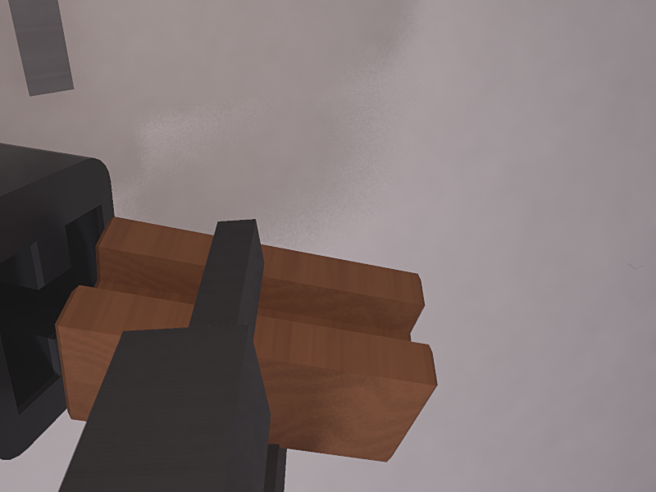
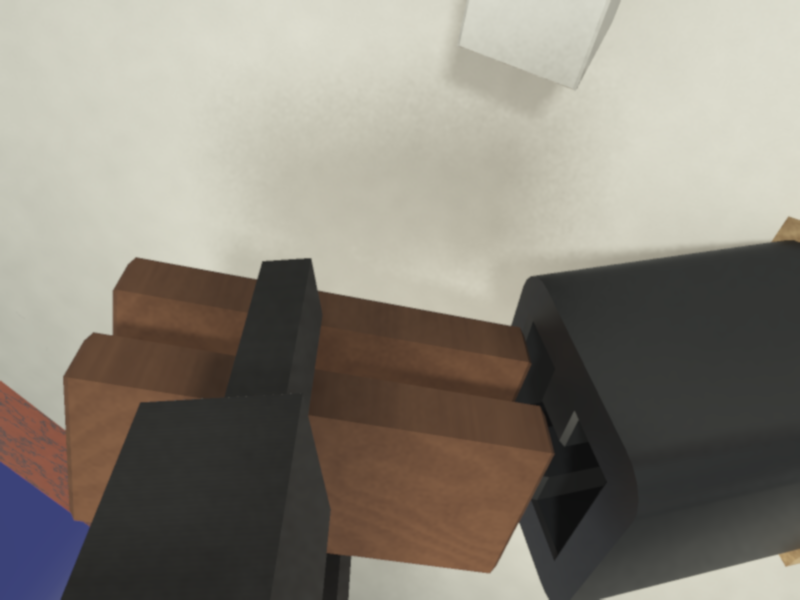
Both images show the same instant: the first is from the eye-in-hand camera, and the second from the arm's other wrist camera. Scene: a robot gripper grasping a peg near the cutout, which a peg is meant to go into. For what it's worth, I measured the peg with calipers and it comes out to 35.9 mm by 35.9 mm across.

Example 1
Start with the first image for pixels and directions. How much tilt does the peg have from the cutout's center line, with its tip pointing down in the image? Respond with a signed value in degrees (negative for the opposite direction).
3
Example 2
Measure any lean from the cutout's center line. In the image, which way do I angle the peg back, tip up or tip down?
Tip up
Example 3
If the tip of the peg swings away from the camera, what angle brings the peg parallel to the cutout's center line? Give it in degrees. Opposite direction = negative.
18
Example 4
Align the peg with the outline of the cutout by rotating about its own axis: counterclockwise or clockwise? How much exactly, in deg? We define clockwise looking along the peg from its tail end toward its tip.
Clockwise, 14°
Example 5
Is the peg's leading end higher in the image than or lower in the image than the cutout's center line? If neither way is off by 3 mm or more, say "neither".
neither
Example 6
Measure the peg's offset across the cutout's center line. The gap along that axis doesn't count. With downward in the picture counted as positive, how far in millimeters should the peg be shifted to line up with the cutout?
-1.7 mm
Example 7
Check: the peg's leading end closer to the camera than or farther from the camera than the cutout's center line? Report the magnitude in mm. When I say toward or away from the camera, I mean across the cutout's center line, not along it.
Closer, 0.1 mm
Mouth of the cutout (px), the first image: [62, 303]
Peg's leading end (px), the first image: [88, 315]
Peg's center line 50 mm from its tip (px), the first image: [286, 347]
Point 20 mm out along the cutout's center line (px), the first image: [134, 318]
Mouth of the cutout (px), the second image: [541, 438]
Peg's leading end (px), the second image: [510, 447]
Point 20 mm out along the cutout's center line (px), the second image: [452, 456]
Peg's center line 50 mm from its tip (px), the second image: [271, 409]
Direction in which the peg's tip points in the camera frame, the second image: [0.97, 0.18, 0.15]
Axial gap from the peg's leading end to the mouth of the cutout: 7.7 mm
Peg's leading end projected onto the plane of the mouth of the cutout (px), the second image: [545, 440]
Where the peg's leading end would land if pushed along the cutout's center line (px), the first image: [60, 309]
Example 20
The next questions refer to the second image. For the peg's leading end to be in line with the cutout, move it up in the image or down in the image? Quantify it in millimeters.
Up, 0.5 mm
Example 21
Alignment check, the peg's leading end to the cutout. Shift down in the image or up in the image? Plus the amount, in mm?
Up, 0.5 mm
